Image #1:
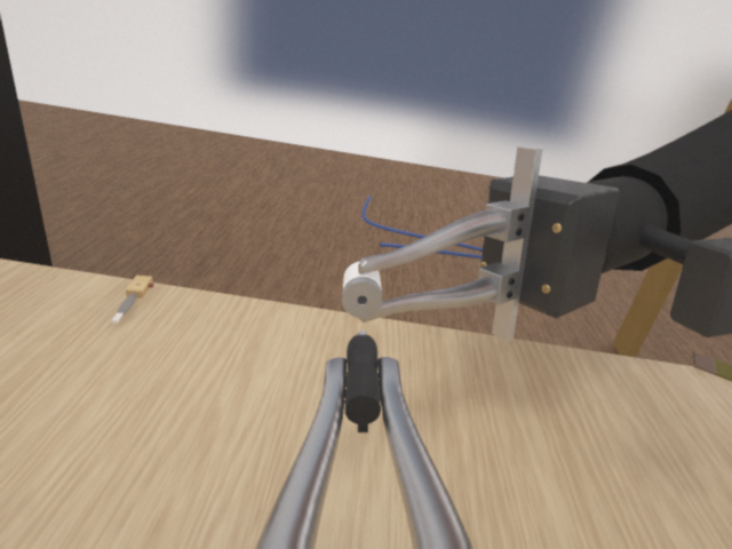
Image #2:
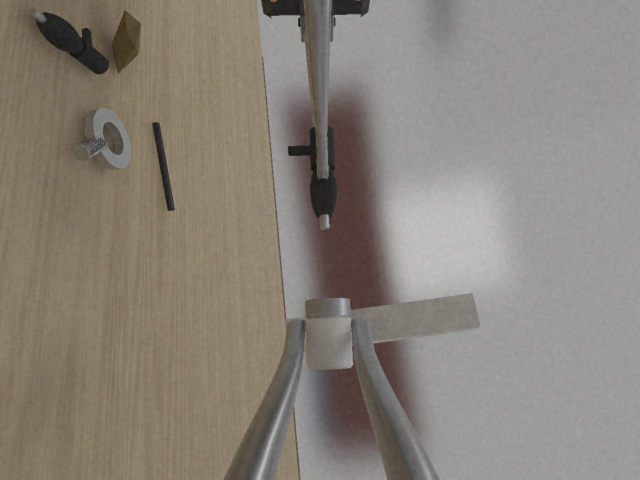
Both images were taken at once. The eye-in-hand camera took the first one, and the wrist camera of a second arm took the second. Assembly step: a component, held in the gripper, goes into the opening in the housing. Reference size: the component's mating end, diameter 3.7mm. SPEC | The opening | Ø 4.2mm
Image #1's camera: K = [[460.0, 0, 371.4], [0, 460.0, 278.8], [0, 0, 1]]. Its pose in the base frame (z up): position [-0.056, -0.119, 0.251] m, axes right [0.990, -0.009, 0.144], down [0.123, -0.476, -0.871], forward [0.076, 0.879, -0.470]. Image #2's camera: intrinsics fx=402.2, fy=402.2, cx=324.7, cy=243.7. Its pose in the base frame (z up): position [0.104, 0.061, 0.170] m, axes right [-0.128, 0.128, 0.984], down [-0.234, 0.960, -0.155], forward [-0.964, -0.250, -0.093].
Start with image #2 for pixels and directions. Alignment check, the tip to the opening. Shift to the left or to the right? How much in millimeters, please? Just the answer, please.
0.2 mm right

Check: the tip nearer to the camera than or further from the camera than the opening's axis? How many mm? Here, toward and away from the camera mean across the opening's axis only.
0.1 mm further
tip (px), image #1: (362, 334)
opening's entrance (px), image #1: (362, 300)
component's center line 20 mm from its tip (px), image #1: (362, 366)
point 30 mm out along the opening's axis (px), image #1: (362, 337)
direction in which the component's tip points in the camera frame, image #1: [-0.02, -0.39, 0.92]
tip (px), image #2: (324, 228)
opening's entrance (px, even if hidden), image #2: (327, 300)
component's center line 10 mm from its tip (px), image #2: (323, 204)
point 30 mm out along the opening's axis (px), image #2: (325, 223)
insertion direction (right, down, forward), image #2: [0.03, 0.97, -0.24]
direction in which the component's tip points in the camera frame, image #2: [0.03, 0.97, -0.24]
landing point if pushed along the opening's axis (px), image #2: (327, 300)
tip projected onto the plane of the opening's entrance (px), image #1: (361, 300)

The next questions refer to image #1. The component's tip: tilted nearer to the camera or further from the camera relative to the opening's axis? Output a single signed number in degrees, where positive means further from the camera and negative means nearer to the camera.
0
